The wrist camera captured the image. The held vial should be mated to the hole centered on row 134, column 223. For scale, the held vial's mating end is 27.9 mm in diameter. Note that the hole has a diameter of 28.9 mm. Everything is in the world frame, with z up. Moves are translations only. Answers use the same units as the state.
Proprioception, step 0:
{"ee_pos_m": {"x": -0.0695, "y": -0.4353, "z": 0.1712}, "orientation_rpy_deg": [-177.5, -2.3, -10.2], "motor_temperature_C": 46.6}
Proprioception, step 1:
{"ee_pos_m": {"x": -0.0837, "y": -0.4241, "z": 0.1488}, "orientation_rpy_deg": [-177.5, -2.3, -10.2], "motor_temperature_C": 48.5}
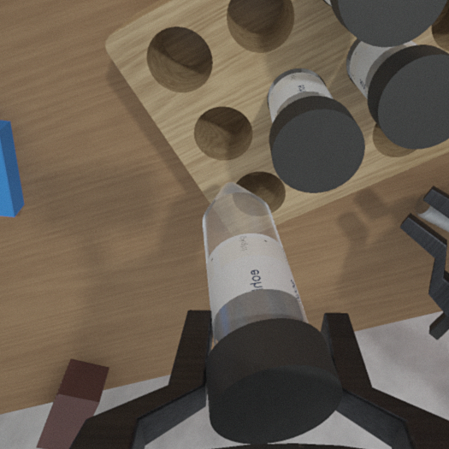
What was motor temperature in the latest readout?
48.5 C

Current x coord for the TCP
-0.0837
